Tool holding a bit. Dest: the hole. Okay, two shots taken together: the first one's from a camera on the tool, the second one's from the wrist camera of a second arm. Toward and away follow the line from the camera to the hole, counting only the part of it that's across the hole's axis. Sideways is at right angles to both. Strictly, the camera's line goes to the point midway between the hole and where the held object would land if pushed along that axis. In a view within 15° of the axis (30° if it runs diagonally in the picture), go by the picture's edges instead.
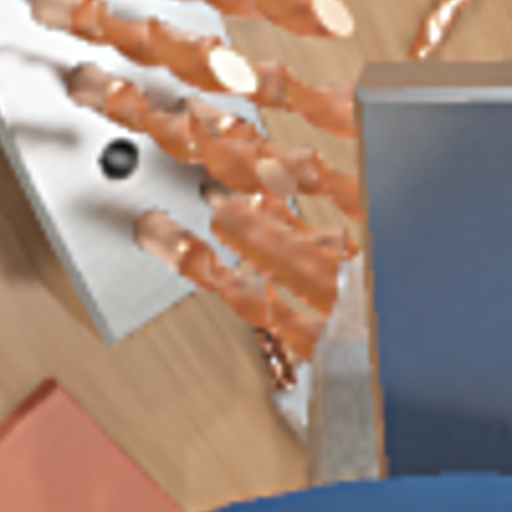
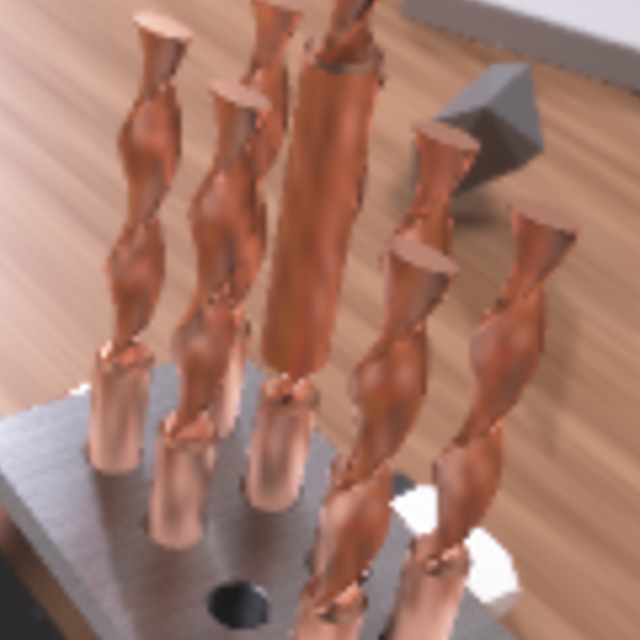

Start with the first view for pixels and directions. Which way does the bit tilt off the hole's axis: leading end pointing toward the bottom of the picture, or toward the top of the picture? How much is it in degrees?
Up, 2 degrees

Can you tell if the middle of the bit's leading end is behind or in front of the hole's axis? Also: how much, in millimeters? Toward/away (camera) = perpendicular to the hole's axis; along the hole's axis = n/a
0 mm
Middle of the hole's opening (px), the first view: (119, 159)
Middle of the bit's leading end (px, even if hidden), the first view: (230, 220)
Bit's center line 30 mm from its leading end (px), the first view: (332, 285)
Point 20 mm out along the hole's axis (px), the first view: (166, 187)
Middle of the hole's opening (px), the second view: (239, 604)
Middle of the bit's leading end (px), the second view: (292, 358)
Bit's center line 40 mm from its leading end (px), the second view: (343, 51)
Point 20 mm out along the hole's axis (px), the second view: (260, 495)
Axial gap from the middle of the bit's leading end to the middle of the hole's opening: 42 mm
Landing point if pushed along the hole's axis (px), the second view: (243, 602)
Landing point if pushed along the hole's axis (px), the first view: (122, 157)

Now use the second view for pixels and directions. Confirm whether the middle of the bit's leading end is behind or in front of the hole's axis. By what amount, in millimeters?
Behind, 1 mm

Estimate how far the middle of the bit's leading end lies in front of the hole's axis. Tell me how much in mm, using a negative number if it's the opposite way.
-1
